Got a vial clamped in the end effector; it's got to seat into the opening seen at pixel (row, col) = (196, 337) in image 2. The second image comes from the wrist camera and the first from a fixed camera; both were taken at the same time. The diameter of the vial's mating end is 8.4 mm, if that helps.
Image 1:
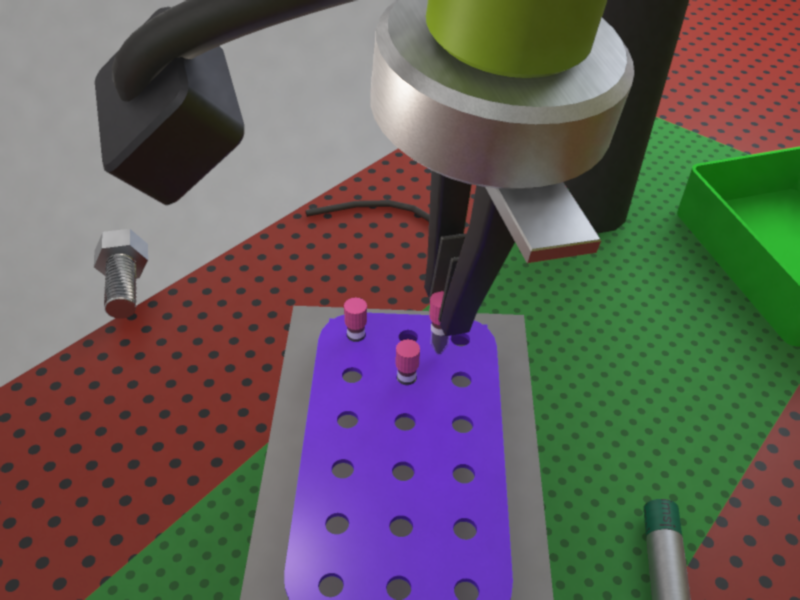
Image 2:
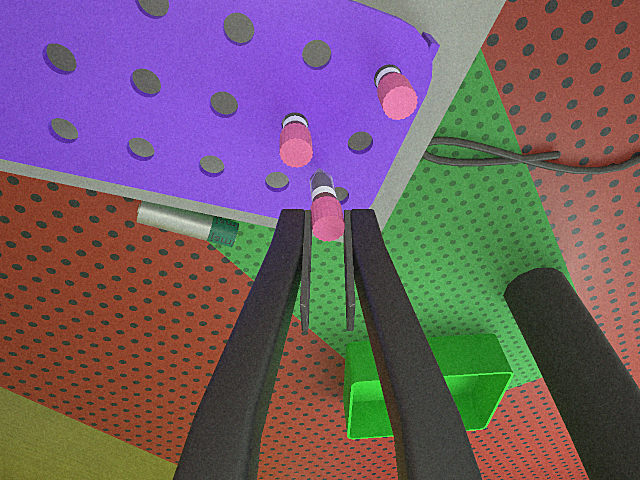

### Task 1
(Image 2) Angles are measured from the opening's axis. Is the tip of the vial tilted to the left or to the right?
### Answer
The tip is tilted to the left.

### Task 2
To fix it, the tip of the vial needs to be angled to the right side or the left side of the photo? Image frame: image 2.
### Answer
It needs to be angled to the right side.

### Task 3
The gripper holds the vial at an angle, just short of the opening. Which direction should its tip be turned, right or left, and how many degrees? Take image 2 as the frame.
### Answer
Right, 2 degrees

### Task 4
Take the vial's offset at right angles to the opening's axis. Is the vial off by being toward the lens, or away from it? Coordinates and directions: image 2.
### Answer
Toward the lens, 14.1 mm.

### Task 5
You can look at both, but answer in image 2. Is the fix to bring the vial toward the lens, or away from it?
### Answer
Away from the lens, 14.1 mm.

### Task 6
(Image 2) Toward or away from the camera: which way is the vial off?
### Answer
Toward the camera

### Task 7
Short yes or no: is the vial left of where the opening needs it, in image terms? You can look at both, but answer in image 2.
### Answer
Yes

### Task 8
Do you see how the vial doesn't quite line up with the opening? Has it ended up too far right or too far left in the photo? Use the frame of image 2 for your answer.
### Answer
It's ended up too far left.
